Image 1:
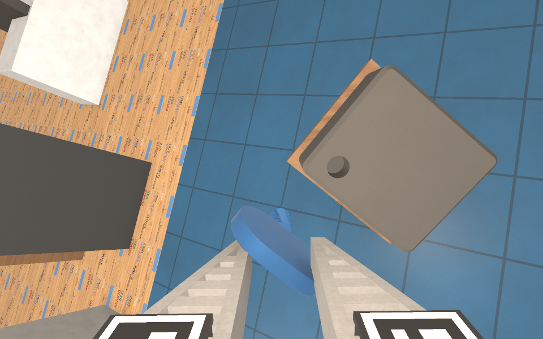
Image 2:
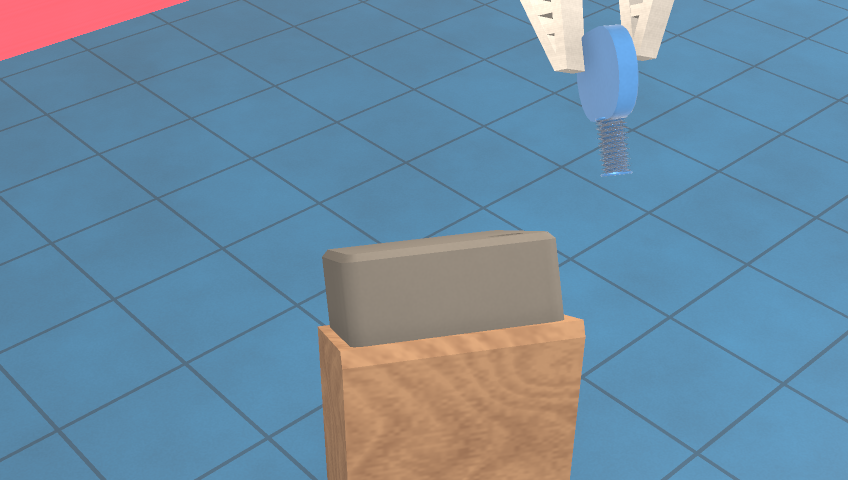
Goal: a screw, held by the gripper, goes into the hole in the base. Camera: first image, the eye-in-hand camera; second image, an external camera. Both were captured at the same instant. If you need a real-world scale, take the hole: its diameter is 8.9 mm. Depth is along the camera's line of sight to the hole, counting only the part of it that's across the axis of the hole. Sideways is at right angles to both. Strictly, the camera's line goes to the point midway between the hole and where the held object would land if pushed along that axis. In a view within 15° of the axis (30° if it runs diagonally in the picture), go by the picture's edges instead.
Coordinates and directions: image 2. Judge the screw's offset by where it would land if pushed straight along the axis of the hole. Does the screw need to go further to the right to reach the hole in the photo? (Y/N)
N
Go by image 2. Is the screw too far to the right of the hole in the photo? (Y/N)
Y
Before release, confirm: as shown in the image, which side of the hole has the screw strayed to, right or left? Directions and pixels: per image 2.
Right
